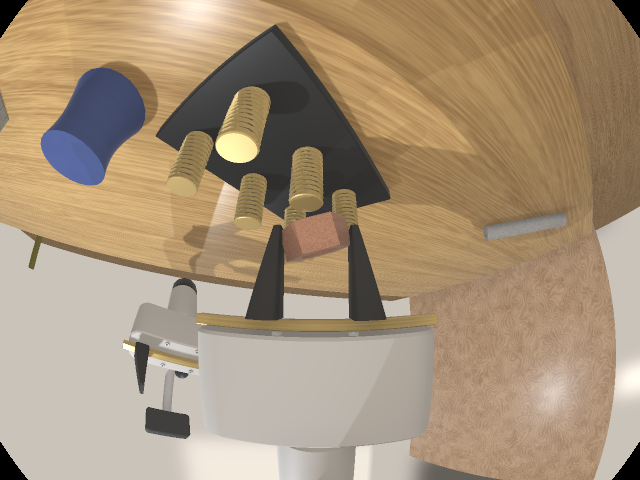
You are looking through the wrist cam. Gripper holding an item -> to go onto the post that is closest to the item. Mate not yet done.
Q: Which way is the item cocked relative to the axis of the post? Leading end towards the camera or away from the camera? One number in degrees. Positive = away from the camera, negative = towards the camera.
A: -13.3
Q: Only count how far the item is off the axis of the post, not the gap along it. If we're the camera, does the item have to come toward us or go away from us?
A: toward us
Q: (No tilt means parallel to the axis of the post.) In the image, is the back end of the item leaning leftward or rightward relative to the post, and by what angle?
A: Rightward, 15.9°
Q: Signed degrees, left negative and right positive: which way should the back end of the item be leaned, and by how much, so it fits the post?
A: -15.9°
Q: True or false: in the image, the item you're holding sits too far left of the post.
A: False
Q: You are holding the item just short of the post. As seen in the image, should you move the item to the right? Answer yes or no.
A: No
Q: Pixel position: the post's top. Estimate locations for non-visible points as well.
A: x=305, y=204
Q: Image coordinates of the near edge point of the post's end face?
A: x=305, y=195
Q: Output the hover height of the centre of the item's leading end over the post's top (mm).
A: 10.8 mm
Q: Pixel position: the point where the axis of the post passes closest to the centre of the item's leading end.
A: x=305, y=221
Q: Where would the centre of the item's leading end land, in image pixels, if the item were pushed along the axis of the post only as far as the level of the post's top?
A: x=312, y=206
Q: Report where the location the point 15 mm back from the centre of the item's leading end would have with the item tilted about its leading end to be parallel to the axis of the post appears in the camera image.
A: x=311, y=249
